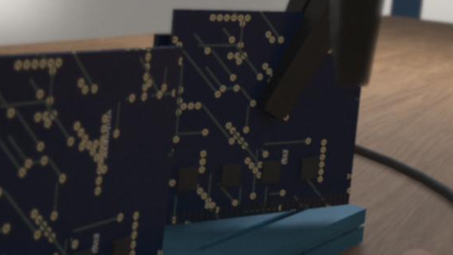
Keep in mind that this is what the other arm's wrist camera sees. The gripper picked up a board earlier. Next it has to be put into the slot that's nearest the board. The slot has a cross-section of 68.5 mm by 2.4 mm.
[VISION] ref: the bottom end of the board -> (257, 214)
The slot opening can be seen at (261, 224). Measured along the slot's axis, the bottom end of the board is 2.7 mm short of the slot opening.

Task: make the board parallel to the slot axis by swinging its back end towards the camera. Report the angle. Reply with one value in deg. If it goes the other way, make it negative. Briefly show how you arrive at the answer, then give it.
If it were straight, the board would be seen about 75° from end-on
It's seen about 72° from end-on
Its back end leans 75 - 72 = 3° closer to the camera, so its leading end points farther from the camera
Answer: -3

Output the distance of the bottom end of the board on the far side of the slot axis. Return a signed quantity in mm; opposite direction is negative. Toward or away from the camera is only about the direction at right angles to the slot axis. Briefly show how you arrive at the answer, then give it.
Leading end at (257, 214), slot at (261, 224)
Gap along the axis ≈ 2.7 mm
Pushed straight in, it lands at (256, 223)
Its miss has a component of 0.5 px farther from the camera
Scale that way ≈ 0.97 px/mm
Offset = 0.5 / 0.97 = 0.5 mm
Answer: 0.5

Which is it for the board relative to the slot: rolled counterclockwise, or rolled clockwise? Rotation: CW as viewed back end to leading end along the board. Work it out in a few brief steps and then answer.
Across its leading end, its midline runs from (160, 225) to (343, 204)
Matched to the slot, that would run from (196, 242) to (308, 191)
So it's rolled about 25° clockwise
Answer: Clockwise
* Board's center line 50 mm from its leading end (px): (274, 45)
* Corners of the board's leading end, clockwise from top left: (159, 225), (342, 203), (345, 205), (161, 226)
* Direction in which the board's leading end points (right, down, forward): [-0.08, 0.99, 0.12]
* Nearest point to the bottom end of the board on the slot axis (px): (262, 215)
